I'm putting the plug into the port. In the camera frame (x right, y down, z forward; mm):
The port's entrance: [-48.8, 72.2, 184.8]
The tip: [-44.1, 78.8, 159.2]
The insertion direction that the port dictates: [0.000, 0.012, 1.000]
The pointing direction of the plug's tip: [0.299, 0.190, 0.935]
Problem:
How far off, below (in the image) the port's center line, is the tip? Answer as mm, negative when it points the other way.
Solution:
7

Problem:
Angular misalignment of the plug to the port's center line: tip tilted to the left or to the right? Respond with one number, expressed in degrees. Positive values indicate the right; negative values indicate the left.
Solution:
17

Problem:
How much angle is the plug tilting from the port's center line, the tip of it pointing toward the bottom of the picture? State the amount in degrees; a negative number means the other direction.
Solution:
10

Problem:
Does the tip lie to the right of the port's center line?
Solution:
Yes
